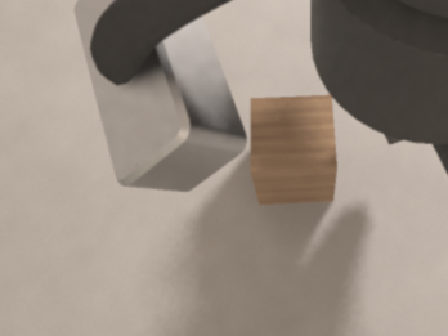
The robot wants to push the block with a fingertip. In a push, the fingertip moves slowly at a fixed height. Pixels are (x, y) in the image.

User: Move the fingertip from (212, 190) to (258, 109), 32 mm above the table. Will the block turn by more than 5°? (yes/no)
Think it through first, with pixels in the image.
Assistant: In the image, it goes mostly up.
The center of mass is at (293, 152). Projected to the push's height, it's at (293, 139).
The push's line passes left of the center of mass.
Pushing up, left of the center of mass, turns it clockwise.
Answer: yes
